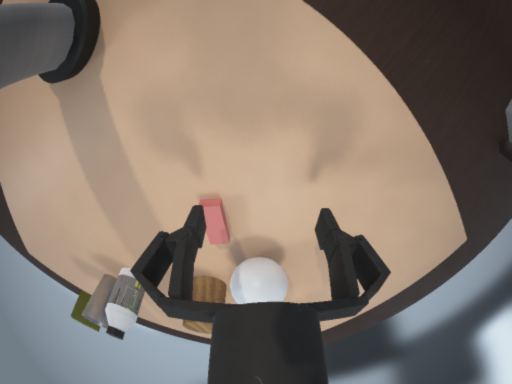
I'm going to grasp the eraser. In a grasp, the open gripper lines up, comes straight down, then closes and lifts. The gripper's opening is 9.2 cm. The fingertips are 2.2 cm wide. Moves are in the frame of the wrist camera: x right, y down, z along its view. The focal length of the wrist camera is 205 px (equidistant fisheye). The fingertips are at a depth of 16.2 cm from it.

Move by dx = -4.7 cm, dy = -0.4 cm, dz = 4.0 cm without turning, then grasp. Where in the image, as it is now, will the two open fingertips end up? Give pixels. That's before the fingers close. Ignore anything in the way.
[171, 207] and [259, 211]

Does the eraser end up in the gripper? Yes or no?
Yes

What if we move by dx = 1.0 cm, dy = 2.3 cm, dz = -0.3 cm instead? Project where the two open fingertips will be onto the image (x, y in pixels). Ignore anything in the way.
[216, 245] and [328, 246]

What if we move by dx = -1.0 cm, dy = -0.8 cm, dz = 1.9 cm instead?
[199, 205] and [301, 208]

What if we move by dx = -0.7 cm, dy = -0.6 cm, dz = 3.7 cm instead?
[207, 206] and [300, 208]

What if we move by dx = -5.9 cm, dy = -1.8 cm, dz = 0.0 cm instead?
[142, 194] and [246, 197]
